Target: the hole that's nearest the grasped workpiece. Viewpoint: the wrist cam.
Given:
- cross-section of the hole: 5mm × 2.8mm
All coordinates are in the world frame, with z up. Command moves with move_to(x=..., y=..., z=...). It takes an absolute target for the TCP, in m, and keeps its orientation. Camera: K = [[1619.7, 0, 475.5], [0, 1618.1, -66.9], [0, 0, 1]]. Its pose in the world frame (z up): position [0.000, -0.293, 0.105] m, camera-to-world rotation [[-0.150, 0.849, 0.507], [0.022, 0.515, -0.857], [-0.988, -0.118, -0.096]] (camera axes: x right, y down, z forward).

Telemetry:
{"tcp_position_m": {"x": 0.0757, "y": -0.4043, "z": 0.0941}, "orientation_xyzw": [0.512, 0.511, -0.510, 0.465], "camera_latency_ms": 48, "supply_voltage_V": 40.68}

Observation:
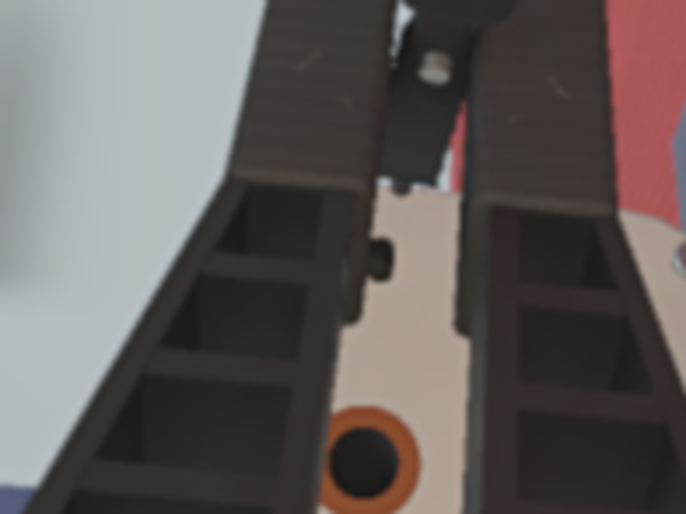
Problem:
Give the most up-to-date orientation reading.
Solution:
[0.512, 0.511, -0.510, 0.465]
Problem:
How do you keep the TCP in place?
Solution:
move_to(x=0.0757, y=-0.4043, z=0.0941)
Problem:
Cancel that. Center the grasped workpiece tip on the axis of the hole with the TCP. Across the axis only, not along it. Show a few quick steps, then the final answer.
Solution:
Now at {"x": 0.0757, "y": -0.4043, "z": 0.0941}
Move by {"x": -0.0001, "y": -0.0003, "z": 0.0000}
x: 0.0757 - 0.0001 = 0.0756
y: -0.4043 - 0.0003 = -0.4046
z: 0.0941 + 0.0000 = 0.0941
Final answer: move_to(x=0.0756, y=-0.4046, z=0.0941)
